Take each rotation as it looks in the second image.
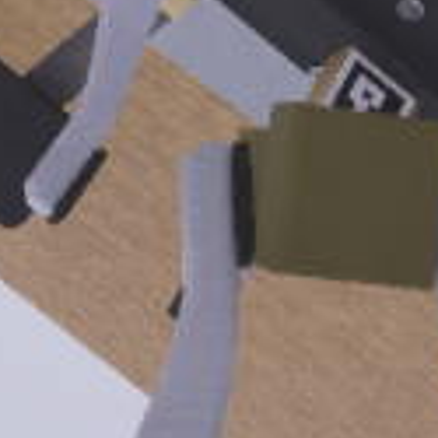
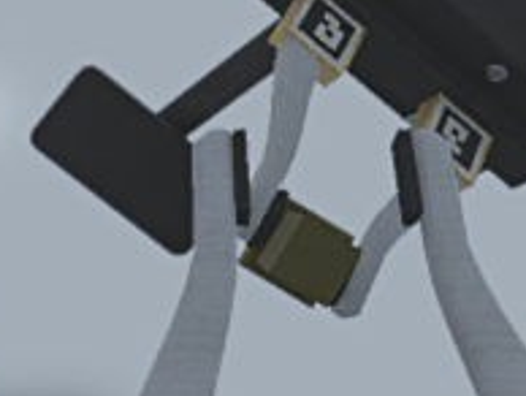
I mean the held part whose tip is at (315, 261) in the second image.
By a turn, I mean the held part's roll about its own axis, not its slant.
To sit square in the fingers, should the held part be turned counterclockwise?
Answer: no
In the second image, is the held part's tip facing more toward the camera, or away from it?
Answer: toward
